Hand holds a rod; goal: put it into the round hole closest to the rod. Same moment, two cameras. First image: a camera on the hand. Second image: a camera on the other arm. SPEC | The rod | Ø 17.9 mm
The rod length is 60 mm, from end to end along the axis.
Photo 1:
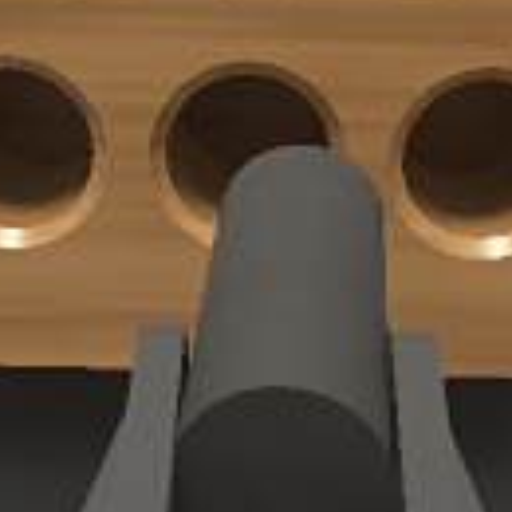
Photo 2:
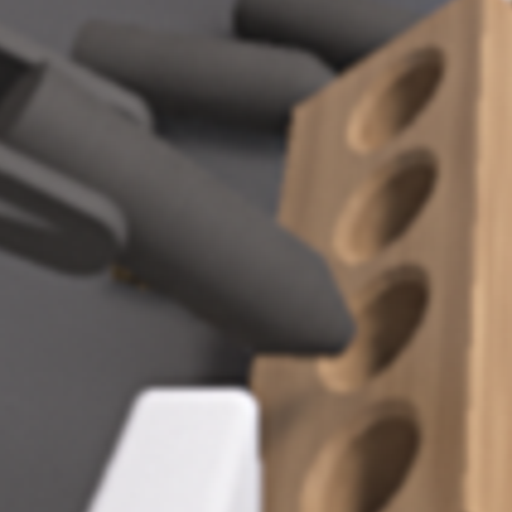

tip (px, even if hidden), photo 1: (304, 182)
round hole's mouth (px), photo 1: (247, 159)
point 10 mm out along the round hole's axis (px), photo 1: (245, 184)
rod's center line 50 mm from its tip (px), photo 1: (285, 417)
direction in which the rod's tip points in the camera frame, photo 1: [0.05, -0.50, 0.86]
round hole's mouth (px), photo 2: (374, 325)
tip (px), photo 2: (343, 341)
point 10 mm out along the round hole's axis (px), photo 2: (329, 288)
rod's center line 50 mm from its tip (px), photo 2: (65, 153)
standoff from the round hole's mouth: 5.1 mm
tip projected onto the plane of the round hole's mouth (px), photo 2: (366, 360)
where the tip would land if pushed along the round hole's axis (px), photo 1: (304, 169)

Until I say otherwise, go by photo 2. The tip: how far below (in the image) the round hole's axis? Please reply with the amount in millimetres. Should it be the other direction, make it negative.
4.8

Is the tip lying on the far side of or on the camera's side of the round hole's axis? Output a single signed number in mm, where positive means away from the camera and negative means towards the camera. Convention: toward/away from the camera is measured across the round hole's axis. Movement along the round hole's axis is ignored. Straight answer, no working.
-4.7

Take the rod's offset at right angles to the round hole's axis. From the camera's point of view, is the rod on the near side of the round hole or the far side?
The near side.

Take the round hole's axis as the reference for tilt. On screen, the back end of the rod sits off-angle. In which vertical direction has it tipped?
Down

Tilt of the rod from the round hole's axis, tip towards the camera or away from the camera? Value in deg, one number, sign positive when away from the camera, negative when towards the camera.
-6

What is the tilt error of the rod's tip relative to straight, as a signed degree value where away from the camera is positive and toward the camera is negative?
-6°

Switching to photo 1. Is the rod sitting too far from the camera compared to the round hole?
Yes
